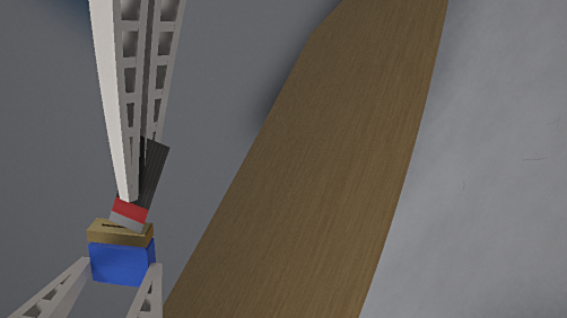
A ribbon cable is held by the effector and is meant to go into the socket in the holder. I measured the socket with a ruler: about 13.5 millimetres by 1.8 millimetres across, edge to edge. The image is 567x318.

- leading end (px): (124, 226)
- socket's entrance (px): (119, 226)
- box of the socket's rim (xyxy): [101, 223, 137, 228]
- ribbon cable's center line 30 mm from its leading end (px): (148, 152)
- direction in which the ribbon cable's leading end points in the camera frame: [-0.35, 0.94, 0.07]
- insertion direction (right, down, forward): [-0.01, 1.00, 0.10]
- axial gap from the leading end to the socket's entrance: 2.3 mm
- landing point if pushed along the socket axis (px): (125, 232)
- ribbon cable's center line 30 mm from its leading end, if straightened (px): (118, 146)
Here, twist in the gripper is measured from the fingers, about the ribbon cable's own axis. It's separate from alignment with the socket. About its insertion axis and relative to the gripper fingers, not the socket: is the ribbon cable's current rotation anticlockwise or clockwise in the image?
anticlockwise
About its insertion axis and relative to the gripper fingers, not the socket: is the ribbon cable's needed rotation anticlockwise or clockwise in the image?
clockwise
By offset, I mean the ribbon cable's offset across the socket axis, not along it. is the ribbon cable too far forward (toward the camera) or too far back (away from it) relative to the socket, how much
too far forward, 5.4 mm
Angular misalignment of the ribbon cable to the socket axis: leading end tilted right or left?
left
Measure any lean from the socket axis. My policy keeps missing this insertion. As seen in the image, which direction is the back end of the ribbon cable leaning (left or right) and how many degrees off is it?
Right, 19.4 degrees
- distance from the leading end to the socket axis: 5.7 mm
